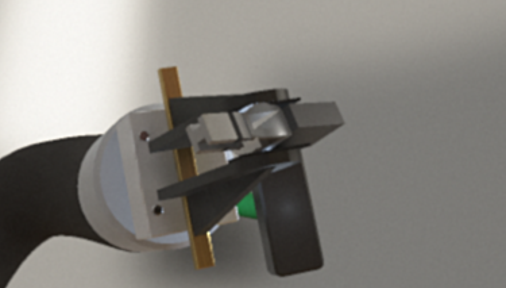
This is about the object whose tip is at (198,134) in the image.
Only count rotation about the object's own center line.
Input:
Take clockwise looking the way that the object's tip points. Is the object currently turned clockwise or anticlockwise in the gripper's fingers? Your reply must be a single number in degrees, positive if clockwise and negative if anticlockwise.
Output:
+15.4

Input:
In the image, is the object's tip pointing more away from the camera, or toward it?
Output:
Toward

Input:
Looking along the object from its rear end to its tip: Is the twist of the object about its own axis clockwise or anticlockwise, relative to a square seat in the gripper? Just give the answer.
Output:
Clockwise
